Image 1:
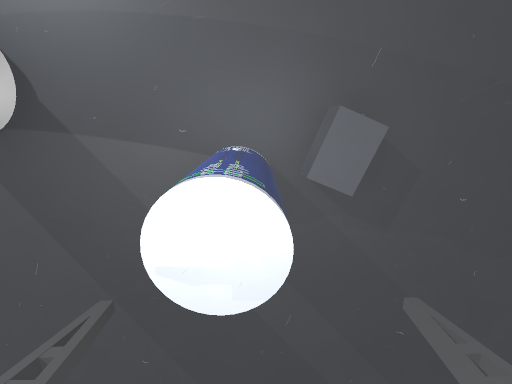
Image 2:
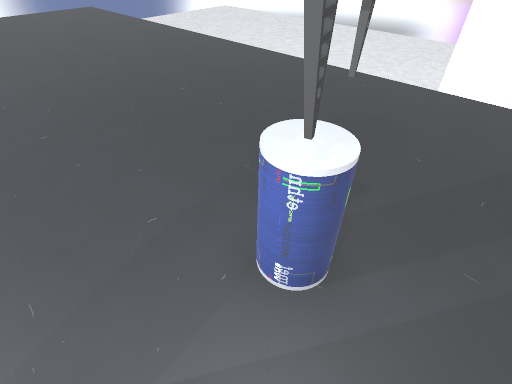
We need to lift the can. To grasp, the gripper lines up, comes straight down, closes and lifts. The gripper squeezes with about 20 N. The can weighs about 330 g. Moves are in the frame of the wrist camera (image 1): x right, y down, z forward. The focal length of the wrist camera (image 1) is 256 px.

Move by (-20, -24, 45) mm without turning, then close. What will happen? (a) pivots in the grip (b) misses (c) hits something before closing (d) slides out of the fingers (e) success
e

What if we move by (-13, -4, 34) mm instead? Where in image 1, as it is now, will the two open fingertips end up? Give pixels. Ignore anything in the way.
(125, 266) and (335, 264)

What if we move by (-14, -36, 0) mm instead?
(74, 203) and (362, 199)

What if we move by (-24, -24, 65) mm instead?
(133, 218) and (301, 216)

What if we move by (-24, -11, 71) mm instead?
(138, 237) and (300, 235)

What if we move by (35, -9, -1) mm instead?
(211, 281) and (503, 278)

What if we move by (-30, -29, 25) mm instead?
(78, 217) and (304, 214)
